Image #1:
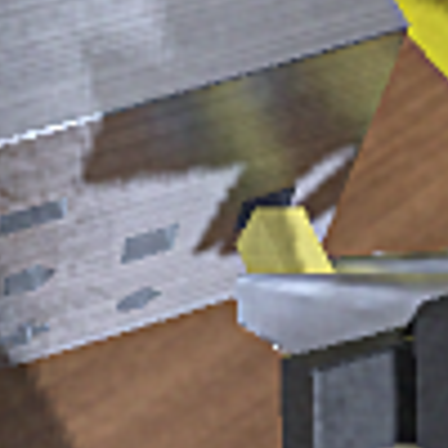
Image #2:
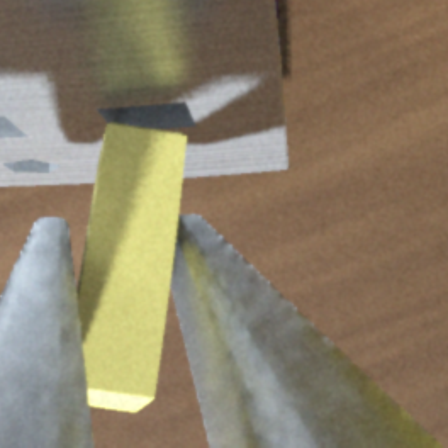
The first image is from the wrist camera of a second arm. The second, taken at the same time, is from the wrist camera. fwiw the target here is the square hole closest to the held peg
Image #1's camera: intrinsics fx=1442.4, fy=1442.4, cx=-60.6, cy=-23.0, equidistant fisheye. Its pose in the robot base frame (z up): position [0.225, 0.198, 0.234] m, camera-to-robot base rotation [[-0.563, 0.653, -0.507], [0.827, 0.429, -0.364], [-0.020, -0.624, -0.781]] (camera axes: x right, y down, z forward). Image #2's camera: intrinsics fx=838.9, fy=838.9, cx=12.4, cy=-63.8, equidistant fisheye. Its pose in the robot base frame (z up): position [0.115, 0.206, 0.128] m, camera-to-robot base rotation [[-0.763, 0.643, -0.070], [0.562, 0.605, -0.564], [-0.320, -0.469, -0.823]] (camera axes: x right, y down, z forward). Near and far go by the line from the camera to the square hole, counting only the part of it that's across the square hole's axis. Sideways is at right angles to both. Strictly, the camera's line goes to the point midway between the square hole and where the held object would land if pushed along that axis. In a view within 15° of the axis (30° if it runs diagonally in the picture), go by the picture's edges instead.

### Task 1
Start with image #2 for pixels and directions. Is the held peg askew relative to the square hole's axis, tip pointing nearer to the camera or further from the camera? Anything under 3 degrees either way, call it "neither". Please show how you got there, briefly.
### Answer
If it were straight, the held peg would be seen about 75° from end-on
It's seen about 64° from end-on
Its tail end leans 75 - 64 = 11° nearer to the camera, so its tip points further from the camera
So: Further
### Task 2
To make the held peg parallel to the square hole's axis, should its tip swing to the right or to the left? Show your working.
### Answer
Tip at [141, 142]
20 mm back along its center line: [116, 321]
If it were straight, that would be at [141, 327]
The difference has a component of 24.9 px to the left
At about 10.0 px/mm, that's 24.9 / 10.0 = 2.5 mm
Its tail end leans asin(2.5 / 20) = 7° that way, so its tip points to the right
So: Left
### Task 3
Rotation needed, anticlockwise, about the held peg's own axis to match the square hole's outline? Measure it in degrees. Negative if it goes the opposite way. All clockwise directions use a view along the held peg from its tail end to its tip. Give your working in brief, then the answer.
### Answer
Across its tip, its midline runs from [108, 137] to [175, 147]
Matched to the square hole, that would run from [108, 142] to [175, 143]
So it's rolled about 18° clockwise
So: 18
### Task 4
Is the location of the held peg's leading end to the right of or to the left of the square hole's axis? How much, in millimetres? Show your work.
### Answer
Tip at [141, 142], square hole at [148, 118]
Gap along the axis ≈ 2.7 mm
Pushed straight in, it lands at [141, 118]
Its miss has a component of 6.8 px to the left
Scale that way ≈ 9.14 px/mm
Offset = 6.8 / 9.14 = 0.7 mm
So: 0.7 mm left
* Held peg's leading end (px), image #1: [268, 224]
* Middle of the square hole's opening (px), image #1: [265, 208]
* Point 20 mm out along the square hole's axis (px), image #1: [317, 317]
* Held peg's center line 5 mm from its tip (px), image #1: [279, 248]
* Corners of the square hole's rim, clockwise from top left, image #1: [242, 201], [298, 184], [287, 214], [233, 231]
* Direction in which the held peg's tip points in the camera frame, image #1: [-0.19, -0.62, 0.76]
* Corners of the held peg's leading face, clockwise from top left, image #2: [112, 122], [181, 133], [169, 161], [104, 151]
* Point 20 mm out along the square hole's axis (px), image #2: [149, 301]
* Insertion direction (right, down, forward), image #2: [0.04, -0.87, 0.48]
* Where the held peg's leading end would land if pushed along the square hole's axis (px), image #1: [261, 209]
